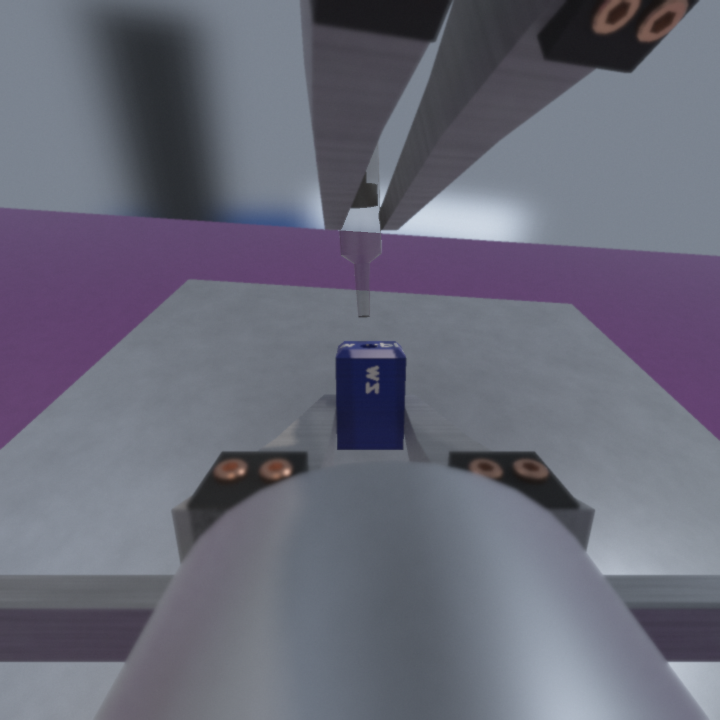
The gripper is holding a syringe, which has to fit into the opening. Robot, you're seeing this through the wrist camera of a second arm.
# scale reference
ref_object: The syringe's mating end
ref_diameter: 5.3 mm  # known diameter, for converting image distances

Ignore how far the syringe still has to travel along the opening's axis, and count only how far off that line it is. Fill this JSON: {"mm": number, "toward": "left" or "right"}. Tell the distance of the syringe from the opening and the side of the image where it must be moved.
{"mm": 1.8, "toward": "right"}
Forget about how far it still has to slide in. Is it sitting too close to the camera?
No
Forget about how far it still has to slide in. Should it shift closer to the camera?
Yes
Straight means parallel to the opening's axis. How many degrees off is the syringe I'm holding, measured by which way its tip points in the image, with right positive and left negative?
2.7°
